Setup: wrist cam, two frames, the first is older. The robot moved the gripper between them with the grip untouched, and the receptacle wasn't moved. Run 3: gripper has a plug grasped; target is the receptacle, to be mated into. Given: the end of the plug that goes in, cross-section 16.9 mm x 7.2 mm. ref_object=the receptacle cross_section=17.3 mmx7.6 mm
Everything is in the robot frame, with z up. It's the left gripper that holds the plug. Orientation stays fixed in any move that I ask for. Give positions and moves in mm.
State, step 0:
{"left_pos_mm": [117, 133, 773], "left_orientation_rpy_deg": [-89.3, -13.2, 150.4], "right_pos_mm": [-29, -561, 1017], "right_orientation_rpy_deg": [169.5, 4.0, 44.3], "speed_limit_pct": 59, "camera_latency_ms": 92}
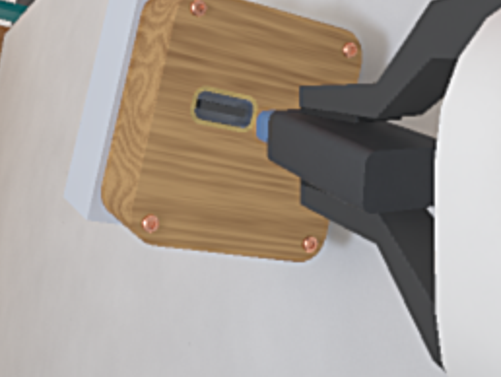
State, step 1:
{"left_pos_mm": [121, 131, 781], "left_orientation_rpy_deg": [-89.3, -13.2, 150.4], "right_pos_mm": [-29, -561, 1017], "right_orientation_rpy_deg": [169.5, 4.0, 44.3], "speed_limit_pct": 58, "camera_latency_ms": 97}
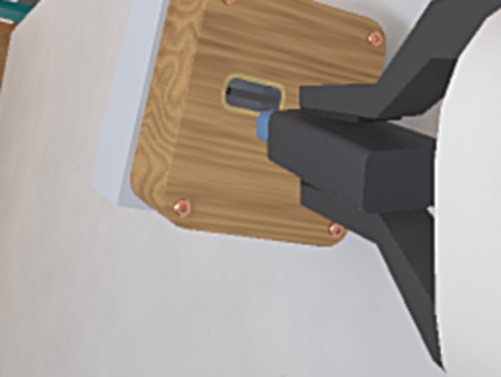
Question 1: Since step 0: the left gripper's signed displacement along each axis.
[4, -2, 8]
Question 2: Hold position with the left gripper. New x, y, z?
[121, 131, 781]
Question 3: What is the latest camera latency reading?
97 ms
